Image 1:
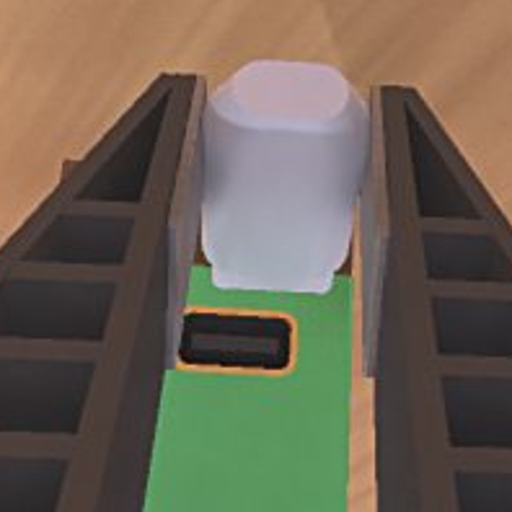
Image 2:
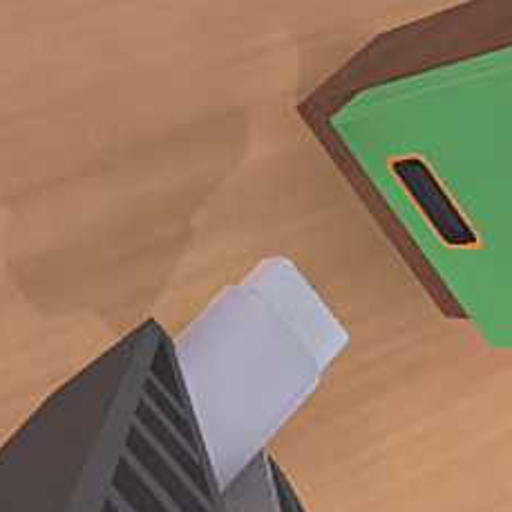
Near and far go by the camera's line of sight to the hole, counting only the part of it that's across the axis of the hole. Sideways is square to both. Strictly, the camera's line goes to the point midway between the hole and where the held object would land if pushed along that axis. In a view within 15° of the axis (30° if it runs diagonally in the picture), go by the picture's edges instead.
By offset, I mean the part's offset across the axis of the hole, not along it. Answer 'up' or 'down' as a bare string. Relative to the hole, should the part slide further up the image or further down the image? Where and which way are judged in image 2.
down

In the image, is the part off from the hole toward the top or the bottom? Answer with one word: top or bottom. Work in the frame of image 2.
top

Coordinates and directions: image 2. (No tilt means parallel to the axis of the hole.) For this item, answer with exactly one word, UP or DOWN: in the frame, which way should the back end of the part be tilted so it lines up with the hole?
UP
